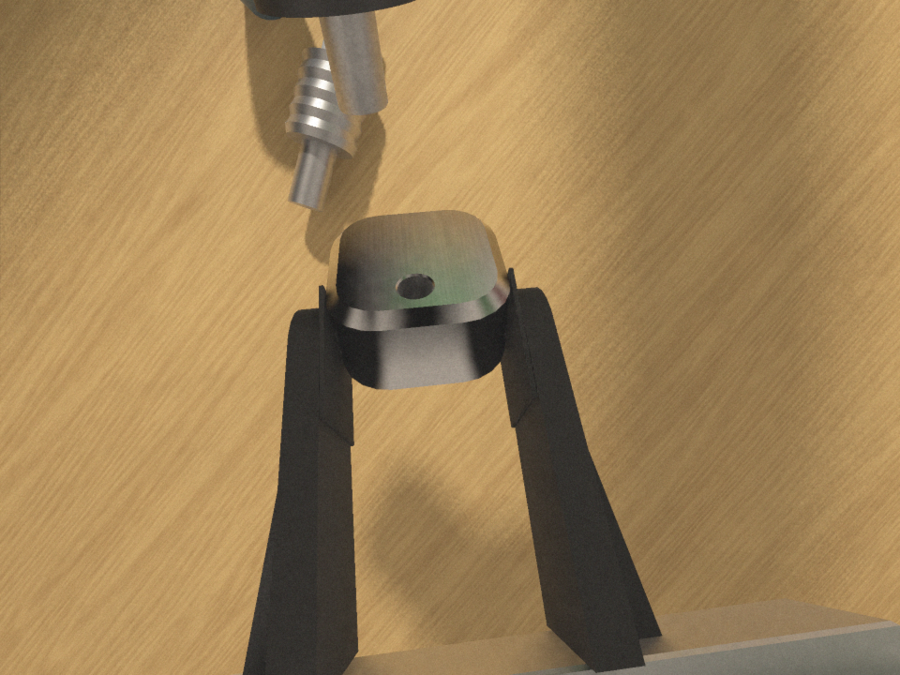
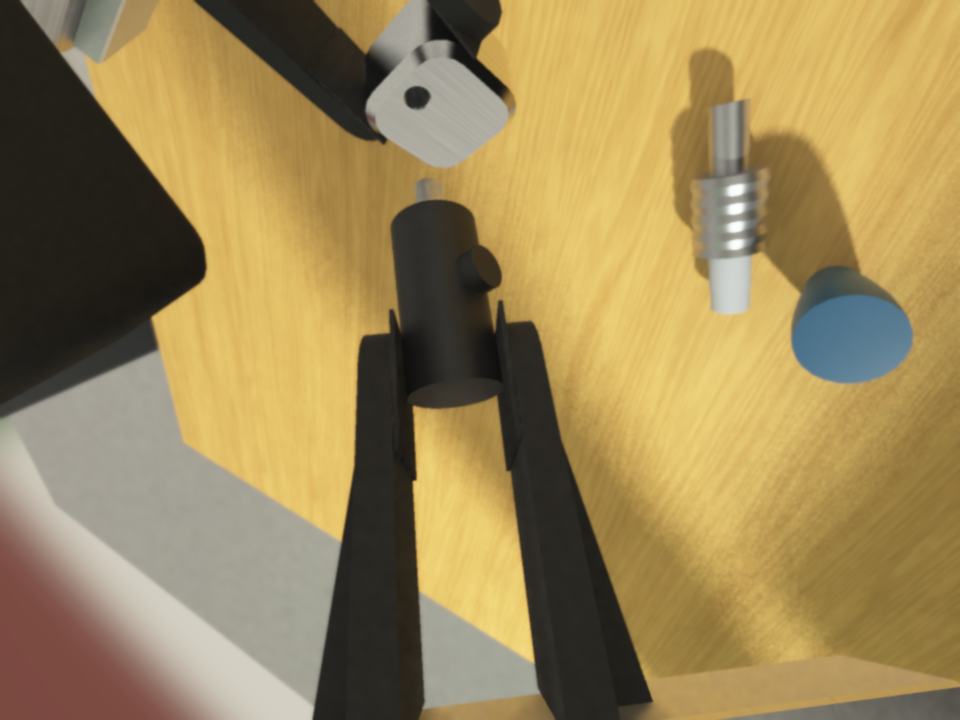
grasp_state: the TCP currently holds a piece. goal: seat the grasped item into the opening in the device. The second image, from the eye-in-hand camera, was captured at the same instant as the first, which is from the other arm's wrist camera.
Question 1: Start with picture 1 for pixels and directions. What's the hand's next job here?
Move the piece 3.2 mm to the right and 2.2 mm away from the viewer. Then push it straight in.
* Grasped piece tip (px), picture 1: [364, 106]
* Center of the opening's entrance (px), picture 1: [415, 286]
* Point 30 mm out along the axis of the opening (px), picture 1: [389, 58]
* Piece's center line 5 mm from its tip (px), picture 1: [353, 50]
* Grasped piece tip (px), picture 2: [427, 187]
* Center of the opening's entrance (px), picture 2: [417, 98]
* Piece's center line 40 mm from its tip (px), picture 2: [455, 393]
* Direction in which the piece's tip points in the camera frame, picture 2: [-0.15, -0.93, 0.34]
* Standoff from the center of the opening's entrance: 26.5 mm
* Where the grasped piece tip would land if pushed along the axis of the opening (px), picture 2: [418, 81]
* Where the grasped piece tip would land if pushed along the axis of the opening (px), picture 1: [394, 298]
